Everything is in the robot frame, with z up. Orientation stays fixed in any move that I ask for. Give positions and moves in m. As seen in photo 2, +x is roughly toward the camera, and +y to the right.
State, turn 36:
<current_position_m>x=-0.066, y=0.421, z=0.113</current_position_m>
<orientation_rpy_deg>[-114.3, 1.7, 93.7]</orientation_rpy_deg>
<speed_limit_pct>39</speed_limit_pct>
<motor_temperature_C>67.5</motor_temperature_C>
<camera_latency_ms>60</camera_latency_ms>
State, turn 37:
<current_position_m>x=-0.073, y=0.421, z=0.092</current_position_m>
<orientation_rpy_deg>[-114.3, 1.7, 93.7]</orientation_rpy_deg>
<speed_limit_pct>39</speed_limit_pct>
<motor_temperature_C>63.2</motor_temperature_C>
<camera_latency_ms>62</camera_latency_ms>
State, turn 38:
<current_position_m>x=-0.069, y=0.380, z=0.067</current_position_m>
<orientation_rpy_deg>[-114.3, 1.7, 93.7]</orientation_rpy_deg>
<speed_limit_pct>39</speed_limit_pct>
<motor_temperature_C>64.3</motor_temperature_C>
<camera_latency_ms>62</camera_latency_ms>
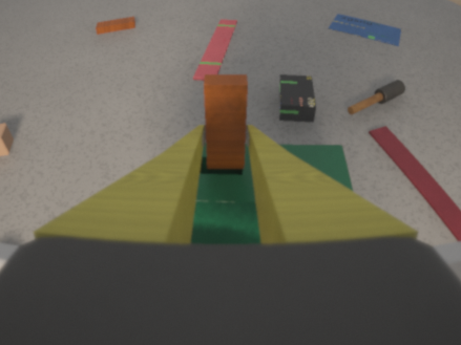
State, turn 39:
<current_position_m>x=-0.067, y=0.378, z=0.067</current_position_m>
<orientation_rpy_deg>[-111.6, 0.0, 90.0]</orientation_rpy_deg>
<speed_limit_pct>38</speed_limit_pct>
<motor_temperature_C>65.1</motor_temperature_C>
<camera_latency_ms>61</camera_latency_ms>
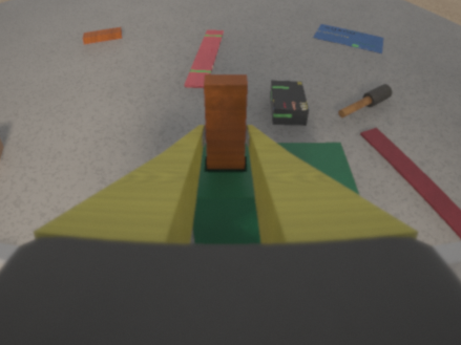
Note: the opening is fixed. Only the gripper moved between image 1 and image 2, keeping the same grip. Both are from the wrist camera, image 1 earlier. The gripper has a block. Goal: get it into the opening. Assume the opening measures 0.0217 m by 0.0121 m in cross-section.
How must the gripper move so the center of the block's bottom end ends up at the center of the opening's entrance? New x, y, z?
x=-0.068, y=0.378, z=0.065
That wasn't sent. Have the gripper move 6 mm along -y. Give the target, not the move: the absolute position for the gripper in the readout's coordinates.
x=-0.067, y=0.372, z=0.067
